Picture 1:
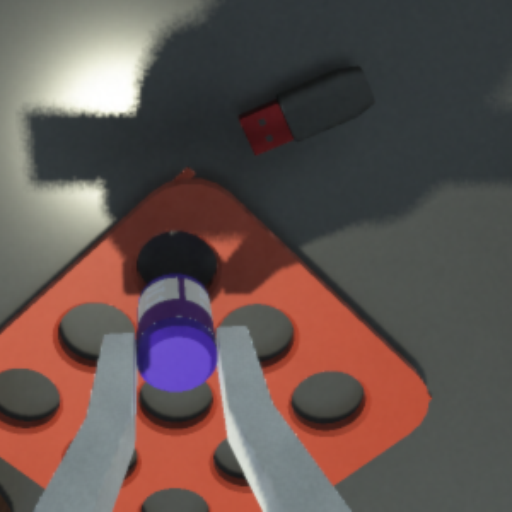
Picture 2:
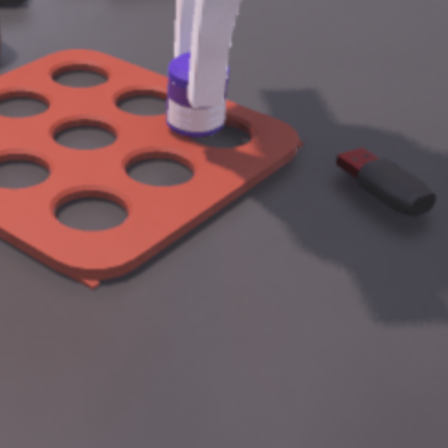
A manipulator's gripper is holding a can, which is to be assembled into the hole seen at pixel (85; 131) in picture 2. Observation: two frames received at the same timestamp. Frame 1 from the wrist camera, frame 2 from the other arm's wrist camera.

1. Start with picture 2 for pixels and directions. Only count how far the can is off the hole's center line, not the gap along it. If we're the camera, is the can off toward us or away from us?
away from us
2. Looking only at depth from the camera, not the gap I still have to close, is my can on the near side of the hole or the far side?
It's on the far side.
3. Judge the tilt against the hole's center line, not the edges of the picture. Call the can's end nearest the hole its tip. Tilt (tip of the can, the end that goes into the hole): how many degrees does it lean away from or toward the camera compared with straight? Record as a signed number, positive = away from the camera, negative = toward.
3°
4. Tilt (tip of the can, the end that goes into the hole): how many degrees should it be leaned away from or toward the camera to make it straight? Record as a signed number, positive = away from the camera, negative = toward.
-3°
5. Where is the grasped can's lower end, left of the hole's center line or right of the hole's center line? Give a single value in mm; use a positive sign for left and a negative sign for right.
-41.2
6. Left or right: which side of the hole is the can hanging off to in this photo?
right
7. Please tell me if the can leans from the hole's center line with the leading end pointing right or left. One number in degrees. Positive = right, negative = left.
1
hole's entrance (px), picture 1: x=175, y=403
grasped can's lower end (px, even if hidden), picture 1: x=173, y=300
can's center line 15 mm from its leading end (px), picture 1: x=175, y=334
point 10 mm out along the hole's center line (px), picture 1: x=175, y=428
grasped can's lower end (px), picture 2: x=194, y=124
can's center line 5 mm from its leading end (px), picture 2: x=195, y=113
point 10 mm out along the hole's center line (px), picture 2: x=85, y=108
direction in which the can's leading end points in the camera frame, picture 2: [0.02, 0.82, 0.58]
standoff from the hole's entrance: 1.8 mm
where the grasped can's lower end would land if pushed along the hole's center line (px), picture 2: x=194, y=129
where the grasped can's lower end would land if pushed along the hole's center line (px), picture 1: x=173, y=296
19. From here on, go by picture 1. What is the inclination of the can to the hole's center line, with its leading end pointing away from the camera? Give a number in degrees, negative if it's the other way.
-1
